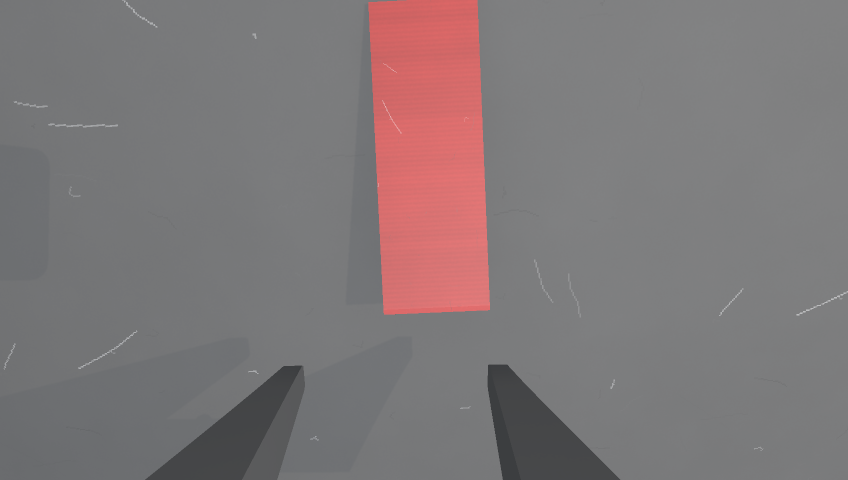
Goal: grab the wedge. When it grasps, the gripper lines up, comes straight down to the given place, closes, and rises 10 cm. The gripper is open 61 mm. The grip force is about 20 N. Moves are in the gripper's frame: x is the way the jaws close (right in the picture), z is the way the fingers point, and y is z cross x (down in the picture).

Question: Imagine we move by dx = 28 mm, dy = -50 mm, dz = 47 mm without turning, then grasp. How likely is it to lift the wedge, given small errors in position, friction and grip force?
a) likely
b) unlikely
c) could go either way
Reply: b

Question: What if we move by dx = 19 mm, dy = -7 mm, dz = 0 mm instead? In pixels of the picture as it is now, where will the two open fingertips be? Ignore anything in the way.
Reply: (361, 357) and (547, 356)

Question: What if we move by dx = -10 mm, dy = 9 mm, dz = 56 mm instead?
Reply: (311, 322) and (450, 321)

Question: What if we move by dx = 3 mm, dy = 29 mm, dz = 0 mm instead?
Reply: (318, 448) and (493, 447)
